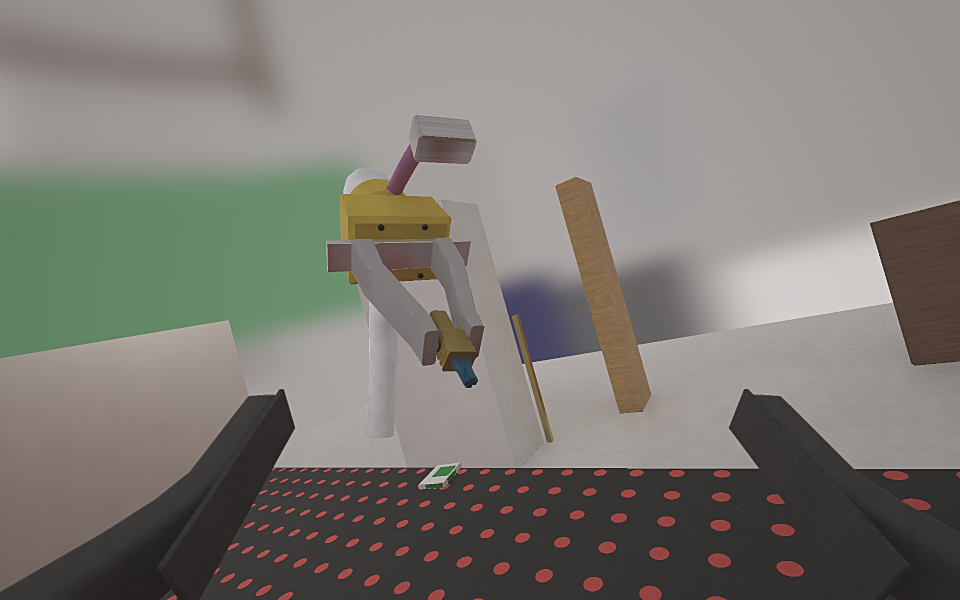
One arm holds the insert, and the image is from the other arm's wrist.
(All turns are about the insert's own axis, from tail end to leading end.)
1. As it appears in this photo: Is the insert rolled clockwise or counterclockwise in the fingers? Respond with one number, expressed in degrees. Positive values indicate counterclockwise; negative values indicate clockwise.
-11

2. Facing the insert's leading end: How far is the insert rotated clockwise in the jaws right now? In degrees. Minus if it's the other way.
11

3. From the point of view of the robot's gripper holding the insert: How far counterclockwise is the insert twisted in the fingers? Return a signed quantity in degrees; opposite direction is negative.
11
